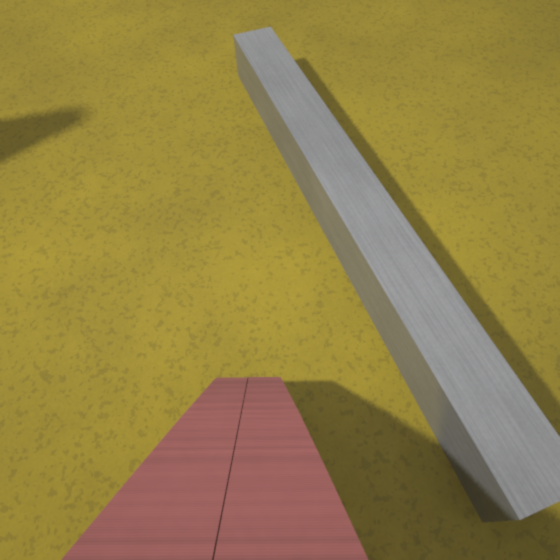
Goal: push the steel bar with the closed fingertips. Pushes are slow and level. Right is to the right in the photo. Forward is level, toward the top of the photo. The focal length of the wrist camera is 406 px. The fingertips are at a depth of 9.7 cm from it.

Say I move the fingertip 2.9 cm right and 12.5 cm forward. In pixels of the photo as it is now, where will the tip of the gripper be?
[333, 82]

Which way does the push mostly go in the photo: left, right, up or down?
up

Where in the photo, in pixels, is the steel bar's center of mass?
[343, 196]

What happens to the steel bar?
It slides, and turns clockwise by about 15° (seen from above).

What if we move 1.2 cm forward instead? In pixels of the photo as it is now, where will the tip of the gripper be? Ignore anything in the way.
[251, 347]

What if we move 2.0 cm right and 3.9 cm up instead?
[354, 315]
